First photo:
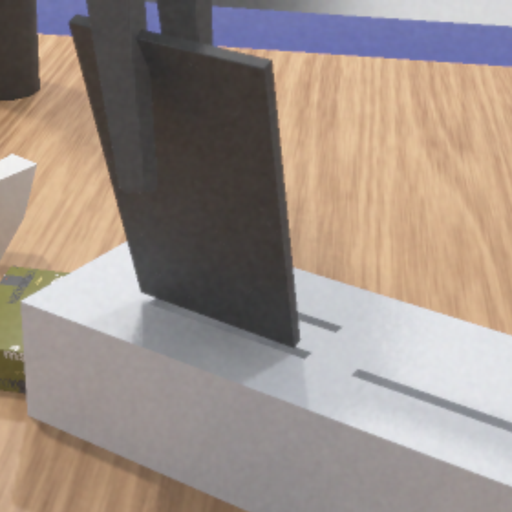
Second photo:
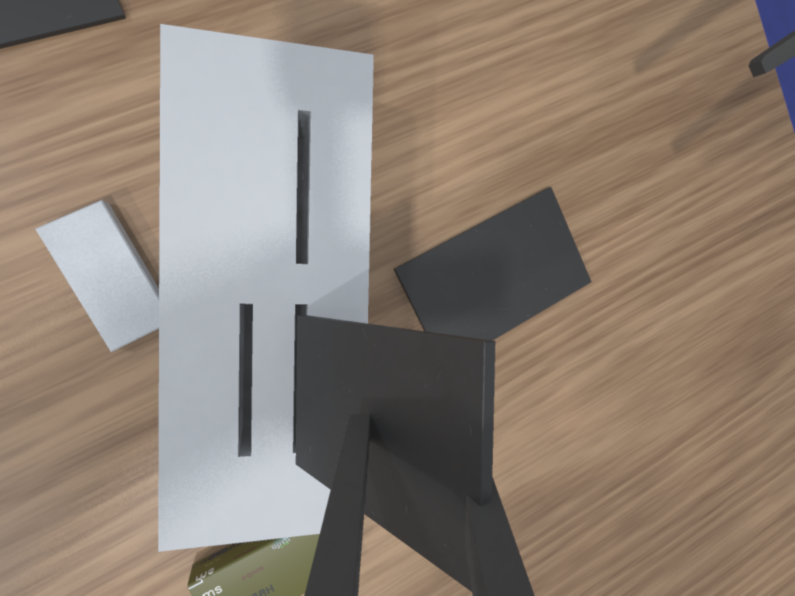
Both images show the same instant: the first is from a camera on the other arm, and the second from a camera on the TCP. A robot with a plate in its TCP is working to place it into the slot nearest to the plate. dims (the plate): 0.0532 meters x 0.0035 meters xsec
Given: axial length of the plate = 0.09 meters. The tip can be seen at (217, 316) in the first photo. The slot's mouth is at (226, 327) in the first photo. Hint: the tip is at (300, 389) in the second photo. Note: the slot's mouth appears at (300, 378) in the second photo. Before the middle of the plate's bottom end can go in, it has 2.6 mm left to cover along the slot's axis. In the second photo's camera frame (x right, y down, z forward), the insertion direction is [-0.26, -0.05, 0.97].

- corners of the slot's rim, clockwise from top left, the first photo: (147, 303), (155, 297), (312, 352), (304, 359)
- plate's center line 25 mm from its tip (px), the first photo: (206, 253)
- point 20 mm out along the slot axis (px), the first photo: (231, 264)
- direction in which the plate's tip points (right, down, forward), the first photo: [0.17, 0.55, 0.82]
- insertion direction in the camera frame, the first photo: [-0.03, 0.79, 0.61]
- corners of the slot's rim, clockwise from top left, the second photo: (294, 304), (307, 304), (305, 452), (292, 453)
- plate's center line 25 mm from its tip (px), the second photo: (334, 404)
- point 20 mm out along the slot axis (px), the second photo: (304, 391)
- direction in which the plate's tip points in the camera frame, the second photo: [-0.59, -0.03, 0.80]
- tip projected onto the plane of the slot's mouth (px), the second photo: (300, 387)
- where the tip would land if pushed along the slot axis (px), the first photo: (217, 323)
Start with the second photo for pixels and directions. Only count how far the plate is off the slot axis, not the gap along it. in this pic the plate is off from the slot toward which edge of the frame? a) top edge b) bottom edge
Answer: b
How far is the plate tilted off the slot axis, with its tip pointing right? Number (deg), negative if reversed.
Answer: -21
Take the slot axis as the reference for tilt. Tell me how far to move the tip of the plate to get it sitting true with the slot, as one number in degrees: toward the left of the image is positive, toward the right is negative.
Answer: -21°
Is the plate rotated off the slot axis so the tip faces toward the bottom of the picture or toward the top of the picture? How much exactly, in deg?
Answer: 0 degrees
